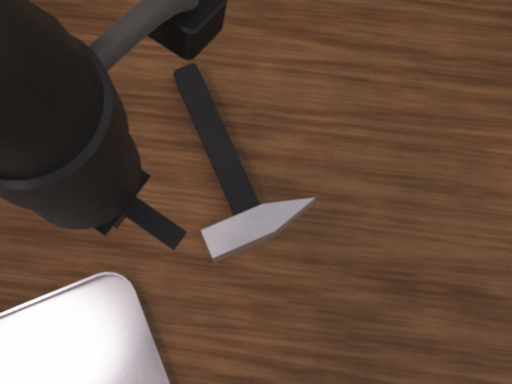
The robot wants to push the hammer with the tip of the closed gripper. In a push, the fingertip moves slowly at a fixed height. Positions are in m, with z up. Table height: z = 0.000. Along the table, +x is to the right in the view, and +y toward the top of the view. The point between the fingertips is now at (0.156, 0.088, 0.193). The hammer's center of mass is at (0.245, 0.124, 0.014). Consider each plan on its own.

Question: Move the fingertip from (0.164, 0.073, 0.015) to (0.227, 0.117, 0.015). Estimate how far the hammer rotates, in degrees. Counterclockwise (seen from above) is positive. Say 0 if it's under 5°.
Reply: 0

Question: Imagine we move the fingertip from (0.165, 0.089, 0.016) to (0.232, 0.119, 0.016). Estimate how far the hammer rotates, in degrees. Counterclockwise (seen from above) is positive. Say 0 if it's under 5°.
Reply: 0

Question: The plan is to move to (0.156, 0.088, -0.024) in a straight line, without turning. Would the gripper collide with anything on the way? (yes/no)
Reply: yes

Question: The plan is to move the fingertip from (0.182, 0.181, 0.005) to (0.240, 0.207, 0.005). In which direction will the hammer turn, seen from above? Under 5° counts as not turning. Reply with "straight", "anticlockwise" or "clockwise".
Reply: clockwise

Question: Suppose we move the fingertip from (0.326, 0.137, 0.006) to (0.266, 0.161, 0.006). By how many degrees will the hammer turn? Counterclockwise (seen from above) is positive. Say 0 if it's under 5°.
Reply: 42

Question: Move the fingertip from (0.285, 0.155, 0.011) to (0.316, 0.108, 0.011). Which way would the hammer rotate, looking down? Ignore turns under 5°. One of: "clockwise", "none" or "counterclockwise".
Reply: clockwise

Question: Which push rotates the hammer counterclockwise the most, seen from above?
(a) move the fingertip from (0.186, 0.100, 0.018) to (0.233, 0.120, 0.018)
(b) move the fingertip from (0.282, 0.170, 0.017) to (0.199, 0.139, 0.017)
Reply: (b)

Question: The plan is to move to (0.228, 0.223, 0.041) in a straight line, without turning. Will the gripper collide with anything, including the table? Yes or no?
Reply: No

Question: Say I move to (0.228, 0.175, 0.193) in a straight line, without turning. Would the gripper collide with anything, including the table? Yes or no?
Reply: No

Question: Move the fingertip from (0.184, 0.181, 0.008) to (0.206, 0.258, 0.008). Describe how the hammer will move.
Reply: It slides, and turns clockwise by about 15° (seen from above).

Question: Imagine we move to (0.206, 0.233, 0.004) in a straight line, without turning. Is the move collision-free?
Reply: No

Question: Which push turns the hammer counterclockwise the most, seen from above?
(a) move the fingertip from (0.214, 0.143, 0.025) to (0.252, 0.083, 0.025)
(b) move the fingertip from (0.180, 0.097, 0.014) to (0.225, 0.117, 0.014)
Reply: (a)

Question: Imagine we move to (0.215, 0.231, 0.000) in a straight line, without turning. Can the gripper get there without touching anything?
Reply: No.
